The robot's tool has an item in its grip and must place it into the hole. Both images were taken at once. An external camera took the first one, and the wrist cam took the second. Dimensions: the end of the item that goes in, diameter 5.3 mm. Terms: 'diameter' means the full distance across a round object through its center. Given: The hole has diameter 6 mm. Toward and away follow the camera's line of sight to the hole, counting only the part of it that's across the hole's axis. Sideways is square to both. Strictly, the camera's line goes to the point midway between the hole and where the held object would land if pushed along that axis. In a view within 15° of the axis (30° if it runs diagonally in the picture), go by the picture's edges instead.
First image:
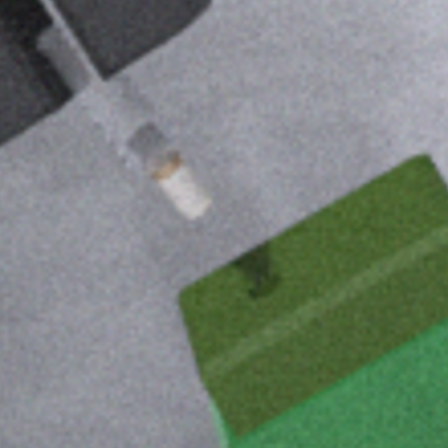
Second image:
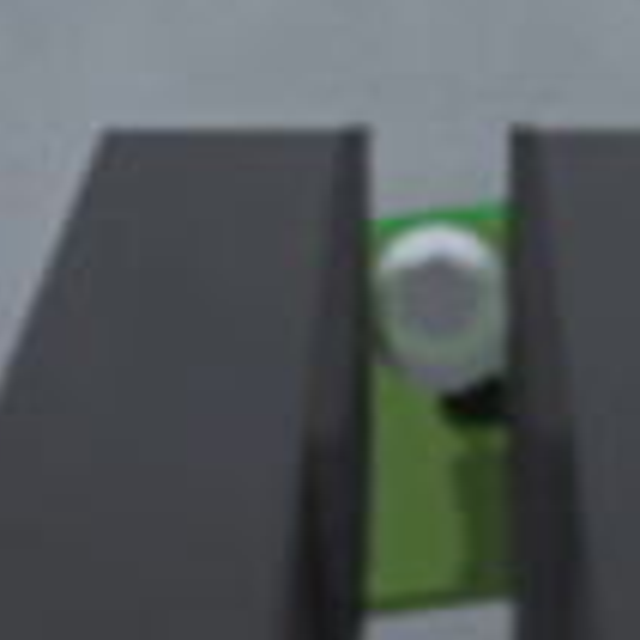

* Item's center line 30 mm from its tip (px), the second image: [438, 313]
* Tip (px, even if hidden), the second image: [438, 284]
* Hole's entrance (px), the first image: [265, 286]
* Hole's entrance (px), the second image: [474, 403]
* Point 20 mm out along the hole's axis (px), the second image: [449, 430]
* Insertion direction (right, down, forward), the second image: [0.11, 0.02, 0.99]
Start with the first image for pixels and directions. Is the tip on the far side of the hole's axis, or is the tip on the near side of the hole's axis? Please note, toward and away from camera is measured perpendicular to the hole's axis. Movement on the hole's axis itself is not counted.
Near side
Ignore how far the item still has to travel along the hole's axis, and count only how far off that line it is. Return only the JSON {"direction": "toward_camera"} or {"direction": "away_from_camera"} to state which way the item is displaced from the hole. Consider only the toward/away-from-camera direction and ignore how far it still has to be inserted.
{"direction": "toward_camera"}
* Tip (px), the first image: [199, 207]
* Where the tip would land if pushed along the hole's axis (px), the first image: [269, 319]
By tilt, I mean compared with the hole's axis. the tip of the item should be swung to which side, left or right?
left
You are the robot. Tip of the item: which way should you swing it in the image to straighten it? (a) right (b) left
b
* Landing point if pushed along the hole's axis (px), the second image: [468, 271]
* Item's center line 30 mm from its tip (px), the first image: [84, 64]
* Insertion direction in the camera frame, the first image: [0.45, 0.80, 0.40]
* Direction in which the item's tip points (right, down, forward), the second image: [0.00, 0.02, 1.00]
